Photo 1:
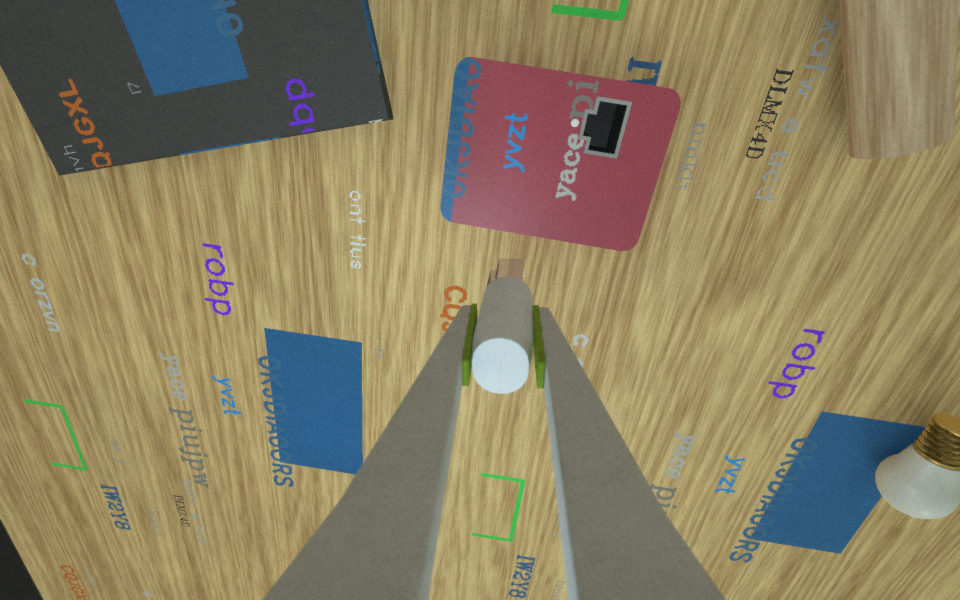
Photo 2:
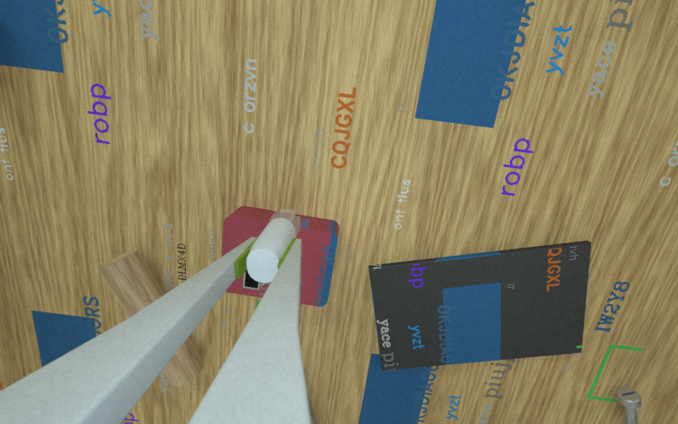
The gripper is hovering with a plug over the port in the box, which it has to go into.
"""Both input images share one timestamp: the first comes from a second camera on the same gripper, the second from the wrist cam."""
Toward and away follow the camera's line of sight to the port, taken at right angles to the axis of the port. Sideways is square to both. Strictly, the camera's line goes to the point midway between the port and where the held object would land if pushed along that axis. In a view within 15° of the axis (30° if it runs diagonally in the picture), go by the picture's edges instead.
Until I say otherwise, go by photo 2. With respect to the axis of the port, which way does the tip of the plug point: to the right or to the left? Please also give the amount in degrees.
1° left

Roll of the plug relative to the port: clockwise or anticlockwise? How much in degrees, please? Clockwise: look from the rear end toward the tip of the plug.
8° anticlockwise

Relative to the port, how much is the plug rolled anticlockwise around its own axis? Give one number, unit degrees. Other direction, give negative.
8

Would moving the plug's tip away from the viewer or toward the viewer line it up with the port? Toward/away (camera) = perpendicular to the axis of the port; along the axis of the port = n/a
away

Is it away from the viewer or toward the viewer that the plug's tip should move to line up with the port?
away

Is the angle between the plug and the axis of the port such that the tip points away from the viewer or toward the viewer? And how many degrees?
0°
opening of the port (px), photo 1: [607, 128]
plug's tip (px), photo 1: [510, 278]
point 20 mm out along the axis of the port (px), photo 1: [621, 135]
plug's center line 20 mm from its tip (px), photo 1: [506, 311]
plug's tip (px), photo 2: [288, 221]
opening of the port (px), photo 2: [252, 277]
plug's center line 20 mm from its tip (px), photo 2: [278, 238]
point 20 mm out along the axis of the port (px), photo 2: [239, 298]
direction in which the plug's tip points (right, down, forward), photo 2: [0.03, -0.30, 0.95]
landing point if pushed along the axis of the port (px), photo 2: [294, 211]
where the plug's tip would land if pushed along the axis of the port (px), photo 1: [512, 258]

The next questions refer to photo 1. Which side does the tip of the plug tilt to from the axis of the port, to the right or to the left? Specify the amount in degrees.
0°

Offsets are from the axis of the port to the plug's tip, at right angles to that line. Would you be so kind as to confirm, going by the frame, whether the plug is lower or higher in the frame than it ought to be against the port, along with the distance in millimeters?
Lower, 37 mm

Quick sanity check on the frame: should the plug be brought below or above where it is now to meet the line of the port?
Above
